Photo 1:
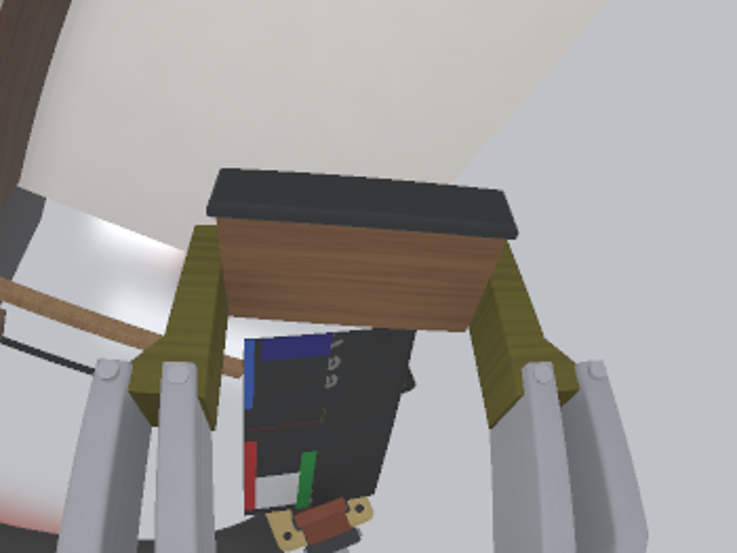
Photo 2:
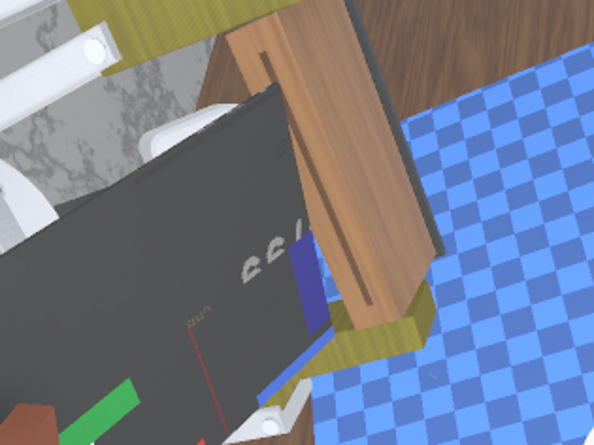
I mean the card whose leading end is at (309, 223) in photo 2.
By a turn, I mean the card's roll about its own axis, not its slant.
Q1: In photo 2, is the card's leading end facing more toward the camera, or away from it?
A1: Away
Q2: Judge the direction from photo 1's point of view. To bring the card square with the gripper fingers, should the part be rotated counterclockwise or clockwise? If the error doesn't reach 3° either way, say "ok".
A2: Counterclockwise
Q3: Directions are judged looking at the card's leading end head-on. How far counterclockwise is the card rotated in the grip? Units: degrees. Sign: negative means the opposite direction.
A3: -14
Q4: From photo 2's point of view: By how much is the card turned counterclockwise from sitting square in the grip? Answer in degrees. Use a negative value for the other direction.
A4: 14
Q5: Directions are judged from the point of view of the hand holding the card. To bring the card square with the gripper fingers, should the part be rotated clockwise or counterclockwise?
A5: Clockwise
